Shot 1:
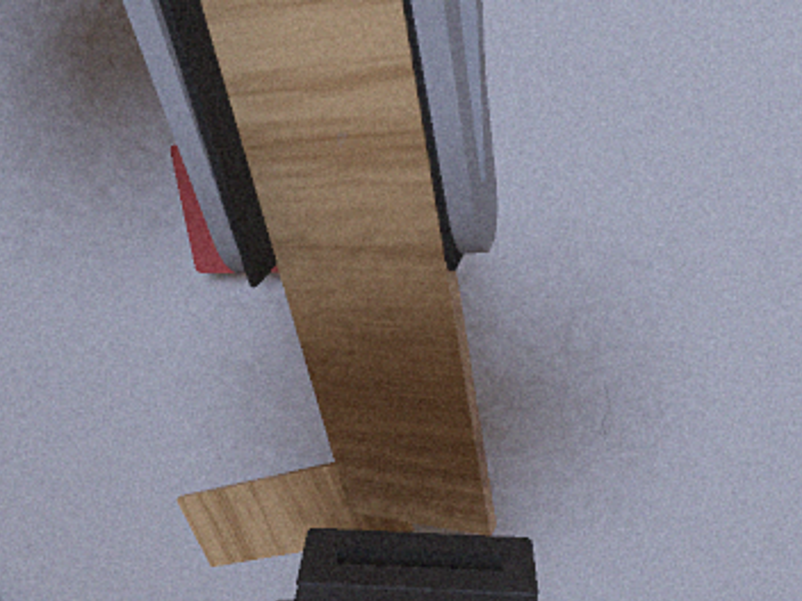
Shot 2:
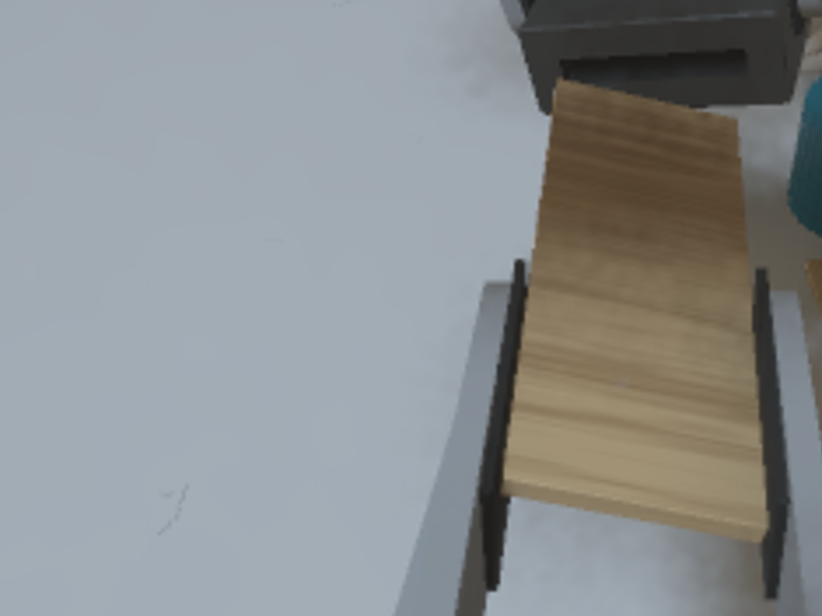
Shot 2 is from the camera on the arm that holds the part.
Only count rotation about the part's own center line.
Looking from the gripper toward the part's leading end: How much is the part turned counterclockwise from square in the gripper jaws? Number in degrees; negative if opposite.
-13
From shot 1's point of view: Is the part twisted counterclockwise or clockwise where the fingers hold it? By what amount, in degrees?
clockwise, 13°
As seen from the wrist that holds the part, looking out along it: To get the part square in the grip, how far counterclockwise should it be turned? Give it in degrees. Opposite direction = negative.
13
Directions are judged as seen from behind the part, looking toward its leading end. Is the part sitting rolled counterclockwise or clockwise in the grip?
clockwise
